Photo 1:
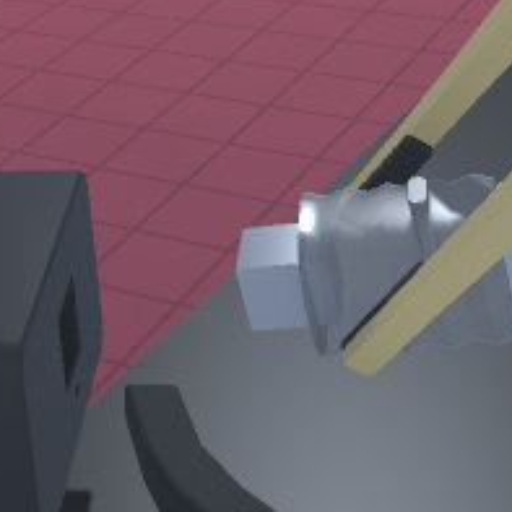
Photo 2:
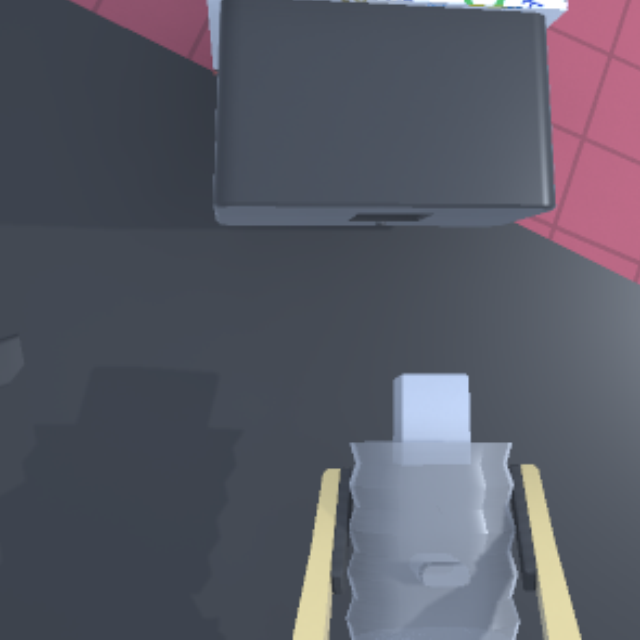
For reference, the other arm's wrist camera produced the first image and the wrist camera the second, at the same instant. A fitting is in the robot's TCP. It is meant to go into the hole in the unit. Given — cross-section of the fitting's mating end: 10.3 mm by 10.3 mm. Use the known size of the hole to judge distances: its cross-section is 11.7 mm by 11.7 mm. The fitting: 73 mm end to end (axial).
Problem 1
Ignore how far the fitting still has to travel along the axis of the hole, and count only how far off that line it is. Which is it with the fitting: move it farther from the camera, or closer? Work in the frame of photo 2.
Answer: Move it farther from the camera, 5.4 mm.

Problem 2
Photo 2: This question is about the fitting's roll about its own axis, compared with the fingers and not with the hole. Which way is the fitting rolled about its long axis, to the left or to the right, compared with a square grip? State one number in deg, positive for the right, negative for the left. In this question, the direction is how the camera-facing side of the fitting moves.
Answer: 10

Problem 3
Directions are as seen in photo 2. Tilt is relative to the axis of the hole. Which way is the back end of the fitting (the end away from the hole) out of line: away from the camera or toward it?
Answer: Toward it

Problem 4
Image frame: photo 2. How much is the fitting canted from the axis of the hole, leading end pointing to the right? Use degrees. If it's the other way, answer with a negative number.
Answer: 1

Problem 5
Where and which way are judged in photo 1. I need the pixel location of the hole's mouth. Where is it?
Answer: [69, 334]

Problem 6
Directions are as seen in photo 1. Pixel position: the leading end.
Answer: [246, 279]

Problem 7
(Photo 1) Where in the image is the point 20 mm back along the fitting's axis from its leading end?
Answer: [388, 266]

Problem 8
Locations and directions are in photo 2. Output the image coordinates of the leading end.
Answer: [429, 376]

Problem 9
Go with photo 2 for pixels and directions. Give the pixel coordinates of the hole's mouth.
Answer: [390, 217]

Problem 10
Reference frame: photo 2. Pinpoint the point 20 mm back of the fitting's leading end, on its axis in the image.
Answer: [431, 516]

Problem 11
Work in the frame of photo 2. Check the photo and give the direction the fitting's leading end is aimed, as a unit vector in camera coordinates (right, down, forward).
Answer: [0.00, -0.94, 0.35]

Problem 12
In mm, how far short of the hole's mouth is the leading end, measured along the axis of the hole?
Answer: 25.6 mm

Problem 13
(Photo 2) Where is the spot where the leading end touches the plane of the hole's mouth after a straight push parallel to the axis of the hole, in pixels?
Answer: [426, 213]

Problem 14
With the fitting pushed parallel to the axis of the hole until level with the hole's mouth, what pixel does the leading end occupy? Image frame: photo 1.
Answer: [70, 277]

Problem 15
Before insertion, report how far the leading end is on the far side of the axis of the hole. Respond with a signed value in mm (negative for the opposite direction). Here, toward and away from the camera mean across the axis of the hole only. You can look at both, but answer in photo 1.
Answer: 0.7

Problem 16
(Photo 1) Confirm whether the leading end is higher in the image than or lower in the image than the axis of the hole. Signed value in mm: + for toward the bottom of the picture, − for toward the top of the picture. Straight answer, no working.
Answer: -8.1

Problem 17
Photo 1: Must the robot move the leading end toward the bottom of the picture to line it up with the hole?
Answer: Yes
